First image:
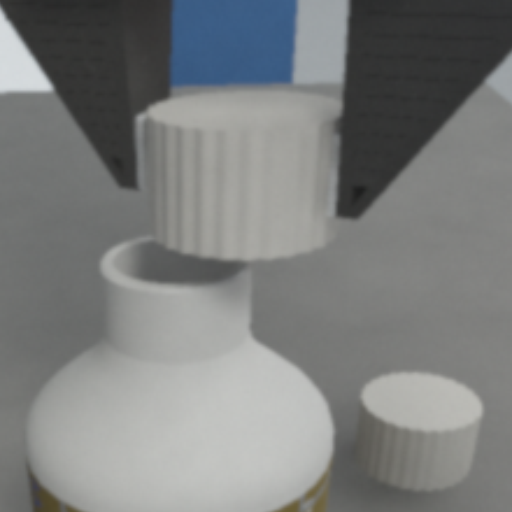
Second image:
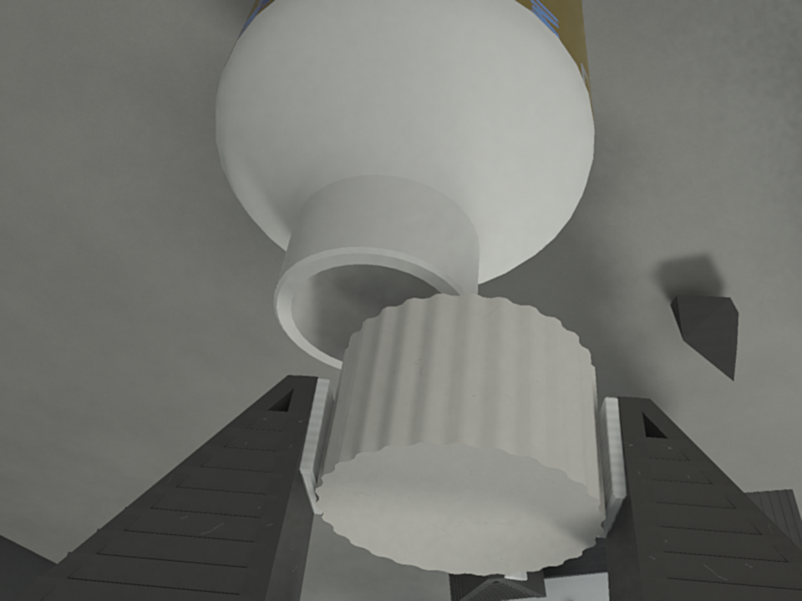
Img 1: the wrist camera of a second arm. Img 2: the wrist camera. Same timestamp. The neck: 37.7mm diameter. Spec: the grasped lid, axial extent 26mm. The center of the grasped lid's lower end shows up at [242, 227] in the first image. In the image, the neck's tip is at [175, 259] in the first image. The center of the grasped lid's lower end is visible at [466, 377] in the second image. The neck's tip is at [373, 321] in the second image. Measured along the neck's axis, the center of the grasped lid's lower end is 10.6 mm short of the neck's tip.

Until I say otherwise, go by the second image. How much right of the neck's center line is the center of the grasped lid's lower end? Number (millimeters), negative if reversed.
18
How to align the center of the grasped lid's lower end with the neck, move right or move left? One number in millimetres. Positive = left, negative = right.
18
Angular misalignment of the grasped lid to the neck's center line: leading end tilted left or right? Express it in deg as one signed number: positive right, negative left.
1
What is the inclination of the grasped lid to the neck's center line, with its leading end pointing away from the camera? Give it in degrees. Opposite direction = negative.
1
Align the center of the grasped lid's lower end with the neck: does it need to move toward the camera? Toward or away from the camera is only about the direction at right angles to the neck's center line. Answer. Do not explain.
no
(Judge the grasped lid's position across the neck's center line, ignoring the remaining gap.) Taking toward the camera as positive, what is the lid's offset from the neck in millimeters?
1 mm
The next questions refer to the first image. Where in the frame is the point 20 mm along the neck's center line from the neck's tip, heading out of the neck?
[174, 178]
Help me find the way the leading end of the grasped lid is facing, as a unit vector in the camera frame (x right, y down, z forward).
[0.04, 0.85, 0.52]
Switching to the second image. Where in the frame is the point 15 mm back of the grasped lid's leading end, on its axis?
[461, 452]
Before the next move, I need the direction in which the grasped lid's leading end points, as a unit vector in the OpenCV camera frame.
[0.11, -0.74, 0.66]
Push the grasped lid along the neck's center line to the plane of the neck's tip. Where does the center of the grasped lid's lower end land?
[469, 329]
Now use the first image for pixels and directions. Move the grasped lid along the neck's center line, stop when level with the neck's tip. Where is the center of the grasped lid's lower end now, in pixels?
[240, 271]
